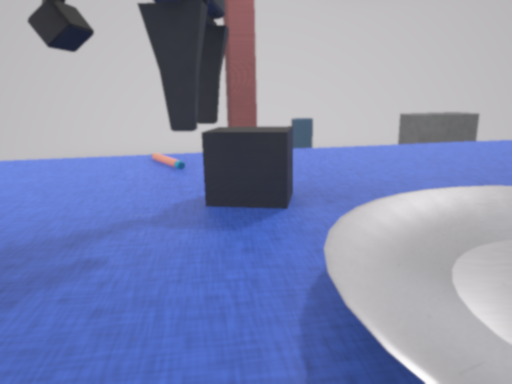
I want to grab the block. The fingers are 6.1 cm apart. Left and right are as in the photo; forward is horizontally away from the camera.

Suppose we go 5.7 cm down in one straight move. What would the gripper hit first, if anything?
The block
